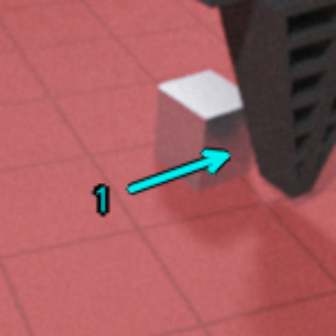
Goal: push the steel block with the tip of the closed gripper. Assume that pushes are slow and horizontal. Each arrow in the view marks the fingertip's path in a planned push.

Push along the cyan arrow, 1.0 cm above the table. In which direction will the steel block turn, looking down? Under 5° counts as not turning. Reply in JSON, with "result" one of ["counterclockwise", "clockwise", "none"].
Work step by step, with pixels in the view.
The push goes from [131, 189] to [225, 155].
In the view, it goes mostly right.
The center of mass is at [204, 130]. Projected to the push's height, it's at [202, 143].
The push's line passes below the center of mass.
Pushing right, below the center of mass, turns it counterclockwise.
Answer: {"result": "counterclockwise"}
